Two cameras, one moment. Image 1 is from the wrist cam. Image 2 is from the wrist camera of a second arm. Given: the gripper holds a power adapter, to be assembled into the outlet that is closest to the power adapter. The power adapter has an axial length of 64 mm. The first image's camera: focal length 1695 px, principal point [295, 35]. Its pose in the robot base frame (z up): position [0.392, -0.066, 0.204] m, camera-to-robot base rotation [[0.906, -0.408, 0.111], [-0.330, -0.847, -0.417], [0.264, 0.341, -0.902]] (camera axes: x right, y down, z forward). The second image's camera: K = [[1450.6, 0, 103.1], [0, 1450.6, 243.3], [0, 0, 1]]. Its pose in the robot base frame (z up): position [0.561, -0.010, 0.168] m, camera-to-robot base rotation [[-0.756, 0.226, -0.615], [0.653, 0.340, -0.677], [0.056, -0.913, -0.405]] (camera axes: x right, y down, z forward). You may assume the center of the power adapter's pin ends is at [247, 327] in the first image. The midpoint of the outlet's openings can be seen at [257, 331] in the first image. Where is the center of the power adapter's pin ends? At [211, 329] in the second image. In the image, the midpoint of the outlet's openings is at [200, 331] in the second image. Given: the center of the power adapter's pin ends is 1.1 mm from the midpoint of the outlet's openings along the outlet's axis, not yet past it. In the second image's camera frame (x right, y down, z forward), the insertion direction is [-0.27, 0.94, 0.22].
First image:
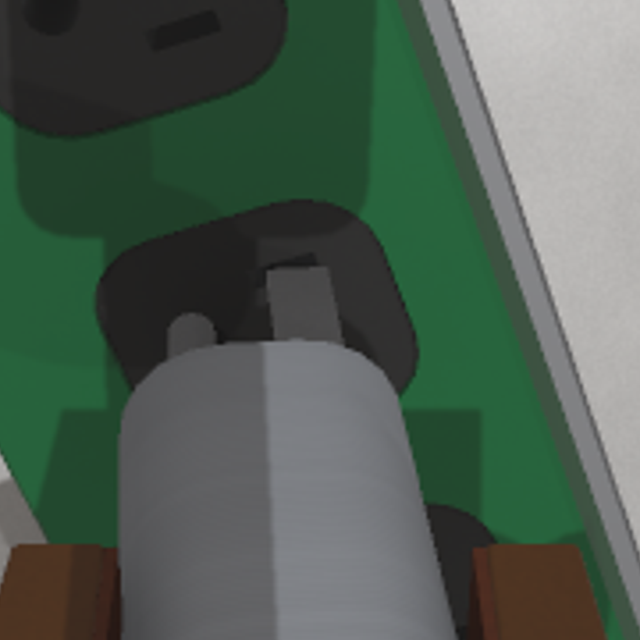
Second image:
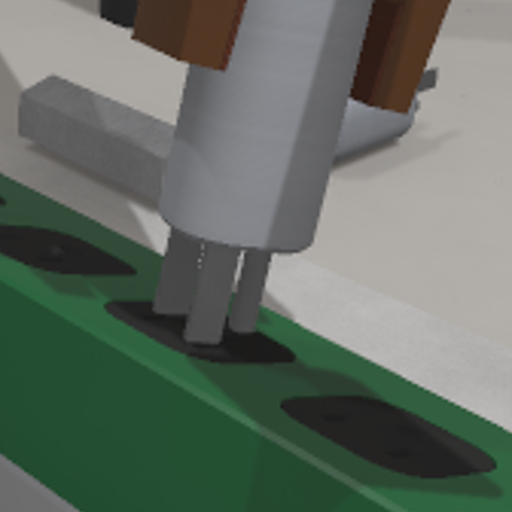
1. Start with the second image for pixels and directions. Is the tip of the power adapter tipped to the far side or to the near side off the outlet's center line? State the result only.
Far side
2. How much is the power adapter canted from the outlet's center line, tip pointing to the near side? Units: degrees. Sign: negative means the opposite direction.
-4
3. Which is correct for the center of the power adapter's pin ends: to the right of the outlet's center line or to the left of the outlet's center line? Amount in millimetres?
Right, 1.6 mm
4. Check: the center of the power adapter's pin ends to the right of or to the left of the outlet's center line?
Right
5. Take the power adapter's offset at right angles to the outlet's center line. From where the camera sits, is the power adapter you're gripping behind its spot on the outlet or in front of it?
In front
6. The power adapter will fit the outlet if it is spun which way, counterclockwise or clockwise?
counterclockwise
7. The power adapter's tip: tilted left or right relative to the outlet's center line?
Right
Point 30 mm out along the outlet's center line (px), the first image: [251, 533]
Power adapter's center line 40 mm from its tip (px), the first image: [280, 602]
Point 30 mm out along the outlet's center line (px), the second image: [250, 168]
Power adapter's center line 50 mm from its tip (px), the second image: [275, 48]
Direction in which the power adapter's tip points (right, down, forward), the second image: [-0.19, 0.94, 0.28]
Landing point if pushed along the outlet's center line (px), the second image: [209, 334]
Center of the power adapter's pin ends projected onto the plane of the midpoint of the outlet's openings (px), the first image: [247, 320]
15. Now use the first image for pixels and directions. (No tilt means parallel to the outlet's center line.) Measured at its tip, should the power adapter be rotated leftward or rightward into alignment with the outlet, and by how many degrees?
Rightward, 5°
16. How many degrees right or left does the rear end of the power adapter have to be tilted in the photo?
5° left.
